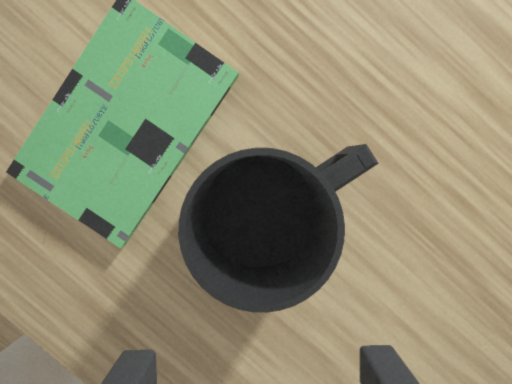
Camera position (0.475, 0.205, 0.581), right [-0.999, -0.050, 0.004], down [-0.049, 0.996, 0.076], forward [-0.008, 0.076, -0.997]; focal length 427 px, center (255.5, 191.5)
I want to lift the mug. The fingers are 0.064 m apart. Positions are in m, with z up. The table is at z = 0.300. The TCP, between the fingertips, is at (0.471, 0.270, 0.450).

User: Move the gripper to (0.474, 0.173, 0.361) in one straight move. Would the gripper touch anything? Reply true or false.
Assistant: false

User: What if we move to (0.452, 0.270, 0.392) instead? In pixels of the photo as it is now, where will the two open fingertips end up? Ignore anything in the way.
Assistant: (228, 307) and (369, 305)

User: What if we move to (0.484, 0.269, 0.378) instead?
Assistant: (163, 291) and (294, 288)

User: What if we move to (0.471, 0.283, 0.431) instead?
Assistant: (168, 376) and (343, 372)
